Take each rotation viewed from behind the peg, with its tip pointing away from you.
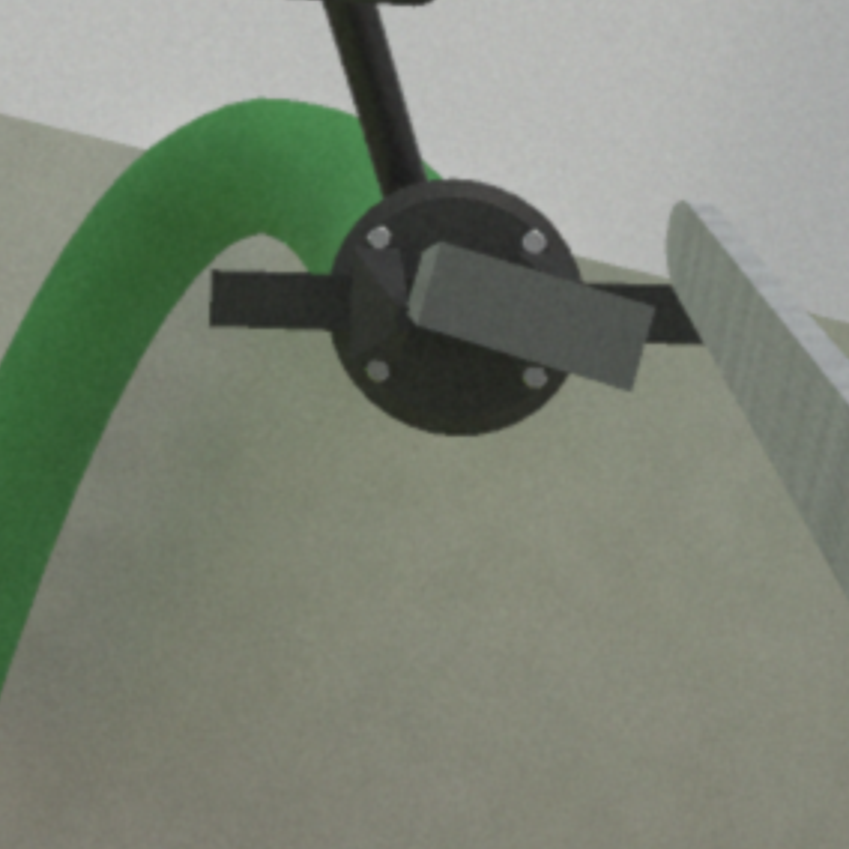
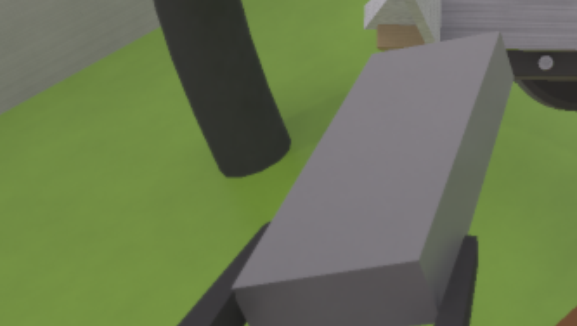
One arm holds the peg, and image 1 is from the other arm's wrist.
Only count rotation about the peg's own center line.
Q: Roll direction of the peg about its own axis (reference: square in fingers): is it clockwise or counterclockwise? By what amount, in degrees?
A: 15.6° counterclockwise

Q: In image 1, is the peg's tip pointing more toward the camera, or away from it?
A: toward
